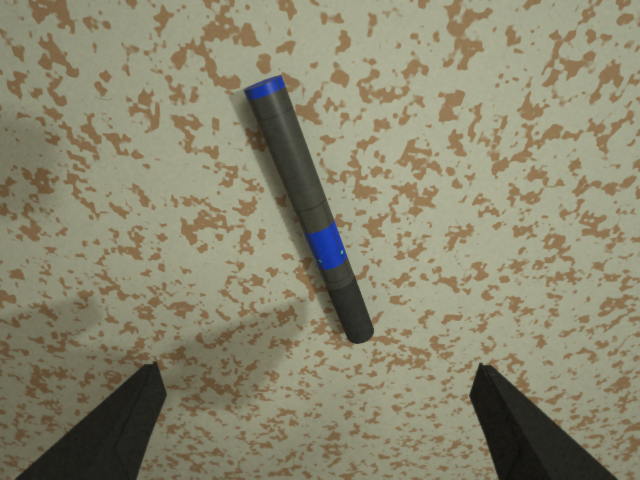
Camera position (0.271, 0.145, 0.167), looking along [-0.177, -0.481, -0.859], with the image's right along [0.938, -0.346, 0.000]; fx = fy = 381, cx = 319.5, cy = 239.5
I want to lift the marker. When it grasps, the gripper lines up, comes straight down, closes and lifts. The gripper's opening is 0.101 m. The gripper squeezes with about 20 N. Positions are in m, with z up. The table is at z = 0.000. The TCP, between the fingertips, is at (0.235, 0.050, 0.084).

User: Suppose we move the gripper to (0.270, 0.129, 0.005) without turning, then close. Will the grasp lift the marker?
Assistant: No

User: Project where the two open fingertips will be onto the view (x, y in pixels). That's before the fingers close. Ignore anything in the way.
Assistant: (199, 58) and (461, 60)

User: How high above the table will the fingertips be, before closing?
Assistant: 0.005 m

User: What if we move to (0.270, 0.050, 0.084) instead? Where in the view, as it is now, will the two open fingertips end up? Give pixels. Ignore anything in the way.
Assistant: (260, 351) and (587, 353)

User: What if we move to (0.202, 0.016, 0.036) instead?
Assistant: (175, 358) and (382, 358)
